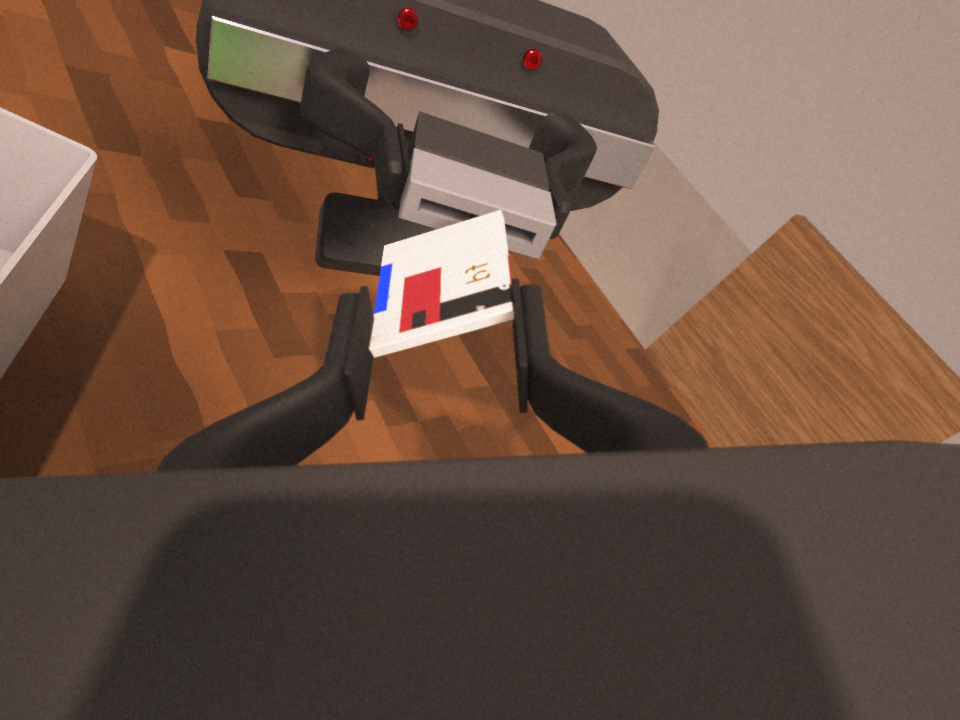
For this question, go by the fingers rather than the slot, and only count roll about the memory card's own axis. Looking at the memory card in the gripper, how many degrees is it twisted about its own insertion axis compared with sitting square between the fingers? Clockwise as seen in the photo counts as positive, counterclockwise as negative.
-15°

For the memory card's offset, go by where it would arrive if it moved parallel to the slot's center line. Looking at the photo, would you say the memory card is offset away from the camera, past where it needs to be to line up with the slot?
No

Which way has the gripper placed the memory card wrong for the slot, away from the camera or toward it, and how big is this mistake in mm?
Toward the camera, 2.0 mm.

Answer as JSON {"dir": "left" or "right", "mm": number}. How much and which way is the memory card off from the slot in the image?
{"dir": "left", "mm": 6.8}

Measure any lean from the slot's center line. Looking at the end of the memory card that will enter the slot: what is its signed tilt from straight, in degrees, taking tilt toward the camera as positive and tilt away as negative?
-2°

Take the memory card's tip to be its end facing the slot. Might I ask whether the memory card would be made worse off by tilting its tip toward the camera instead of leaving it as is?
No

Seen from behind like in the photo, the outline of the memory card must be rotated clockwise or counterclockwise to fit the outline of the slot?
clockwise

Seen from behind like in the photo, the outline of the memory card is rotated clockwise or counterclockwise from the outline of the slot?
counterclockwise
